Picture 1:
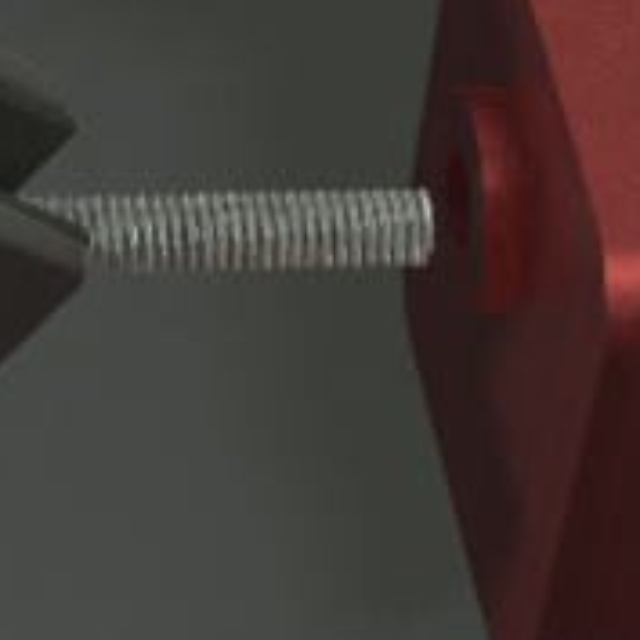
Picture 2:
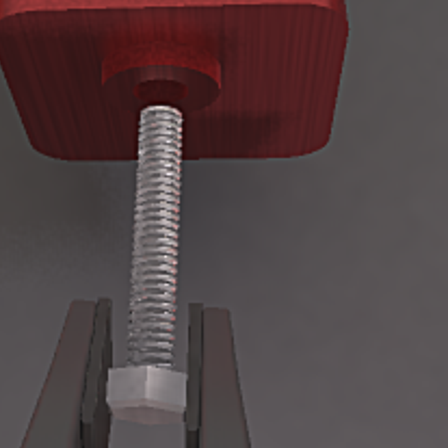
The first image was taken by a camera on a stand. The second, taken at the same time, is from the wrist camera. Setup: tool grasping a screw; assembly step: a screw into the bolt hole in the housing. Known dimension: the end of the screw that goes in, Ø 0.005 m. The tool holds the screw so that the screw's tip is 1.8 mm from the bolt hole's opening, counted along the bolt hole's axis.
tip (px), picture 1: [425, 227]
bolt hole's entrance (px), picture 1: [458, 201]
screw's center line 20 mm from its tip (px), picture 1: [107, 233]
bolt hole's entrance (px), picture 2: [160, 91]
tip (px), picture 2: [161, 114]
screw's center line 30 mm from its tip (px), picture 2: [148, 402]
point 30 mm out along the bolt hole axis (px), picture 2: [164, 380]
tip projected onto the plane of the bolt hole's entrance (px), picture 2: [161, 99]
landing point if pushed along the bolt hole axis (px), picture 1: [454, 225]
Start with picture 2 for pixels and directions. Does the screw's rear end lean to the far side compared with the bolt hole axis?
no
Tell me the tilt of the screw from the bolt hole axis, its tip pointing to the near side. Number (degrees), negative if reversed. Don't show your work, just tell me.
-2
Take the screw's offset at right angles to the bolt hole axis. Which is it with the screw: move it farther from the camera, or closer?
Move it closer to the camera, 2.2 mm.
